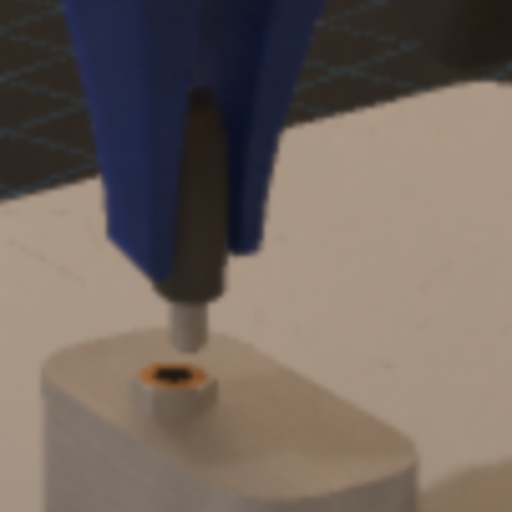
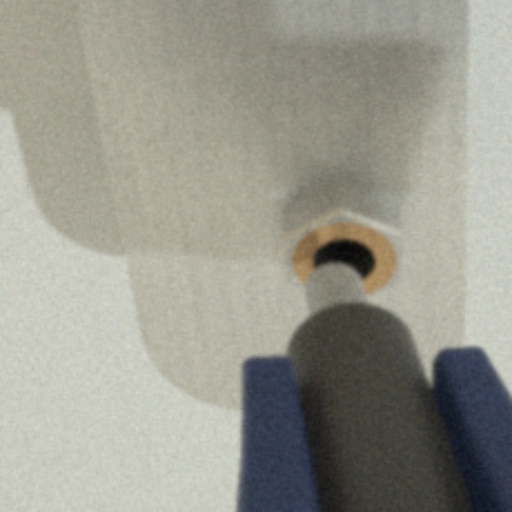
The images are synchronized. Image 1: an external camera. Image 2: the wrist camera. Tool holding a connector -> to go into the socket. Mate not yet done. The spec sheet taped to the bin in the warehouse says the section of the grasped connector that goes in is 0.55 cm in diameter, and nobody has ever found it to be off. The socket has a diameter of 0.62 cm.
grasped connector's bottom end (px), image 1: (188, 346)
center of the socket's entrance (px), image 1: (173, 375)
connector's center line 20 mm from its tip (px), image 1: (189, 232)
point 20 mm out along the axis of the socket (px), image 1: (172, 249)
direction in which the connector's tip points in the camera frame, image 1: [0.04, 0.92, 0.40]
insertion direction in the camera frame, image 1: [0.03, 0.98, 0.18]
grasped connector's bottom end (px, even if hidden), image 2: (332, 283)
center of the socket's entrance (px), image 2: (344, 261)
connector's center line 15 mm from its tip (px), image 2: (358, 390)
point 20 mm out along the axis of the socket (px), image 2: (356, 435)
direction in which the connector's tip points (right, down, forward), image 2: [0.00, -0.31, 0.95]
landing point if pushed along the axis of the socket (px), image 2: (330, 244)
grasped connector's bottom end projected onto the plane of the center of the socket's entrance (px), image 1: (188, 378)
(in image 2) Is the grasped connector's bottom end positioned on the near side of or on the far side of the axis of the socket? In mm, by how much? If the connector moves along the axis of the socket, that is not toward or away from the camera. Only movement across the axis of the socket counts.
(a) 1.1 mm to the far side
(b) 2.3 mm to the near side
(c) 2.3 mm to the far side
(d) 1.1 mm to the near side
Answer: b
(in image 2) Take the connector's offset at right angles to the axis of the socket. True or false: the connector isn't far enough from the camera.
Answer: True
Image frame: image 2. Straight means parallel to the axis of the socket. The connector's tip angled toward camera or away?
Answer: away
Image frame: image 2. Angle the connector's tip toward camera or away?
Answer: toward
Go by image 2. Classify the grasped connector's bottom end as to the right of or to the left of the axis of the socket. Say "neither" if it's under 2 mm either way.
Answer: neither
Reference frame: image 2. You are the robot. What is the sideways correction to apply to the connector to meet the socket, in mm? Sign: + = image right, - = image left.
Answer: +1.3 mm
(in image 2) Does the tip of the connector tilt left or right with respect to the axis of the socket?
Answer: left
